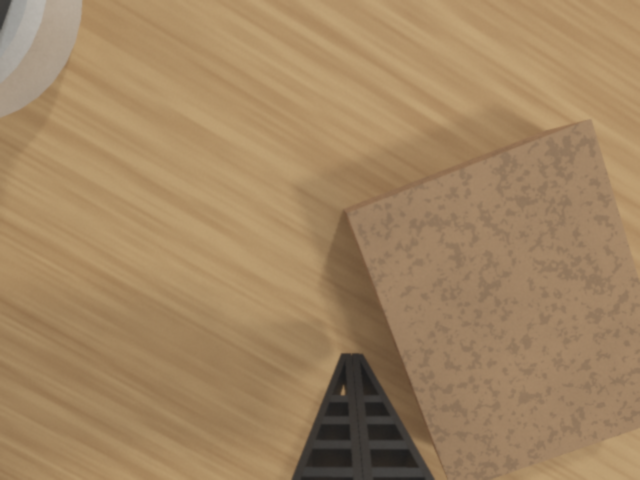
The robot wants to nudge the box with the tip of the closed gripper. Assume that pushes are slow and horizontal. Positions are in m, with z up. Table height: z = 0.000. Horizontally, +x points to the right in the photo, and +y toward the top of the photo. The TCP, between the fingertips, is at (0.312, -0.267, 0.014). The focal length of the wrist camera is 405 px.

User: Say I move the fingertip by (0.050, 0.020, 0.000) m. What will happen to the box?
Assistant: It slides along with almost no turn.

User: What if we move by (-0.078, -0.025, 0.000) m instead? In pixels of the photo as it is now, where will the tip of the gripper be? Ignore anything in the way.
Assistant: (126, 431)
